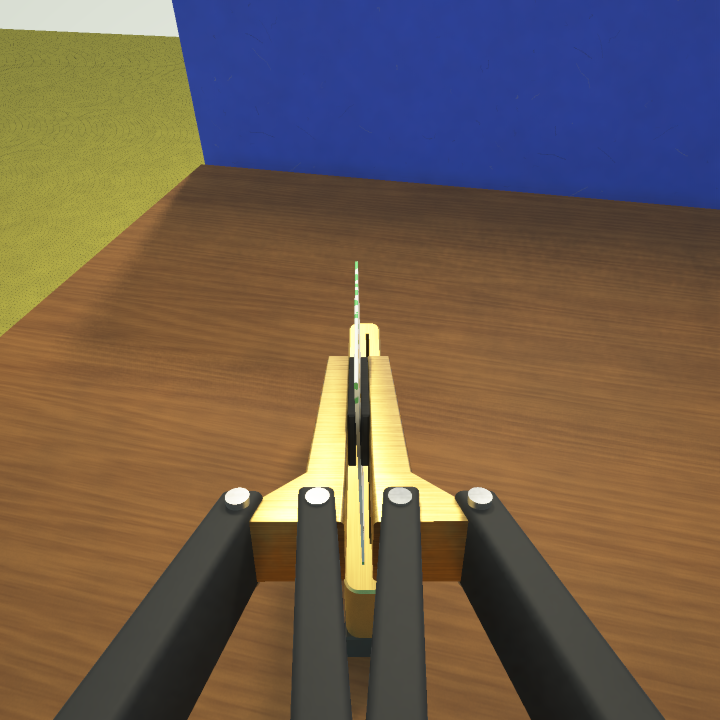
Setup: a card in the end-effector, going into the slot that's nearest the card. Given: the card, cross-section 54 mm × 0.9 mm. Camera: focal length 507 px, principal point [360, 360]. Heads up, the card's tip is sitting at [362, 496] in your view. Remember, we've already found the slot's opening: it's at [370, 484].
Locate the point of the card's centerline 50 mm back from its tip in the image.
[359, 405]
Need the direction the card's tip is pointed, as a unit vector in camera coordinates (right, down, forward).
[0.02, 0.75, 0.66]
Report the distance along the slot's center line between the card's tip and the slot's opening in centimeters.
2.0 cm
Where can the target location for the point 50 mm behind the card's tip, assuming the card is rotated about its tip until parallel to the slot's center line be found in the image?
[363, 407]
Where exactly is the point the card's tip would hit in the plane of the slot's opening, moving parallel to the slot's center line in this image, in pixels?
[362, 524]
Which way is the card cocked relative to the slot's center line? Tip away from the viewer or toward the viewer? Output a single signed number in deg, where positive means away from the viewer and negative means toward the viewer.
-1
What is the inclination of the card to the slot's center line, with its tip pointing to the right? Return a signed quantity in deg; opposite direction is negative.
1
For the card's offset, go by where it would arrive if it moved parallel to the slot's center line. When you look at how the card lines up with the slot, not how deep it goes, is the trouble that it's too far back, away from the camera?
No
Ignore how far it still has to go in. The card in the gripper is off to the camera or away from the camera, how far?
To the camera, 19 mm.
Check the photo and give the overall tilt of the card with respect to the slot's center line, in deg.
2 deg
